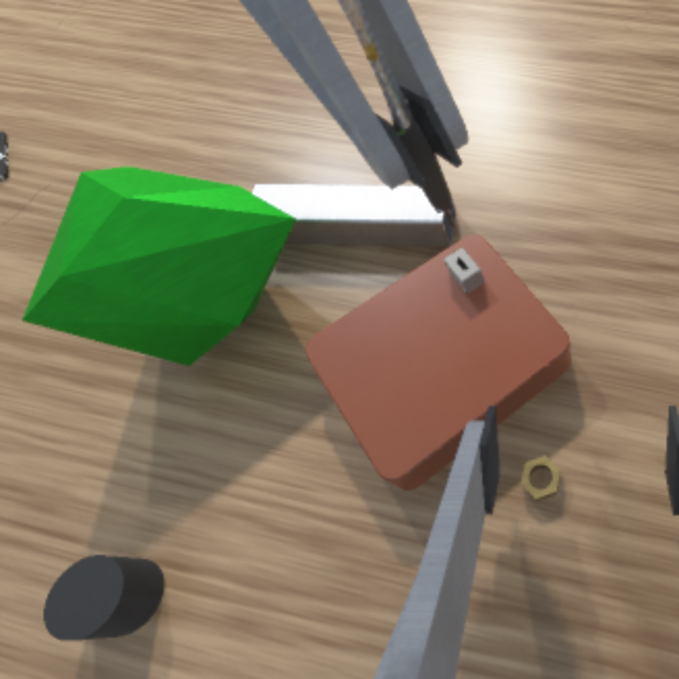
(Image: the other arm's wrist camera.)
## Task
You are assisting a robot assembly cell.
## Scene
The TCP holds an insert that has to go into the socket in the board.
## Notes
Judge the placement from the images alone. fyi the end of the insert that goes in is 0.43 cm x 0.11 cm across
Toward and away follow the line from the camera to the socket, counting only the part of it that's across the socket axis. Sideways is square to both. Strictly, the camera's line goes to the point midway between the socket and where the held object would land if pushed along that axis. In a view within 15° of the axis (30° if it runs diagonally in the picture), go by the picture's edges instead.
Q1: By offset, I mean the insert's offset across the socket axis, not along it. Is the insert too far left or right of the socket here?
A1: right
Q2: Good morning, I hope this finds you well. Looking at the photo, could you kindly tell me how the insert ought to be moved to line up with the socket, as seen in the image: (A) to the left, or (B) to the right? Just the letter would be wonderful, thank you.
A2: A
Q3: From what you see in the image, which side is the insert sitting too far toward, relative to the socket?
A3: The right
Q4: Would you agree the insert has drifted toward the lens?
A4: Yes
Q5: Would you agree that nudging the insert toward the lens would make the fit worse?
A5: Yes
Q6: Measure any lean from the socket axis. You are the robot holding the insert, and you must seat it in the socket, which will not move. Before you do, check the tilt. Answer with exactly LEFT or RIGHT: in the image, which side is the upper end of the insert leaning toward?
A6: LEFT
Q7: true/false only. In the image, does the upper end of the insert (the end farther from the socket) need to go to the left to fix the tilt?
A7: false
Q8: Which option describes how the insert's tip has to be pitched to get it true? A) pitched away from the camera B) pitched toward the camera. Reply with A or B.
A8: A
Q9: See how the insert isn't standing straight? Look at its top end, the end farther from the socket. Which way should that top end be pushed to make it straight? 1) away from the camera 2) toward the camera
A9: 2
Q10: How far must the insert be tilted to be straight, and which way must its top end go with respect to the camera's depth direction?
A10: 4 degrees, top end toward the camera
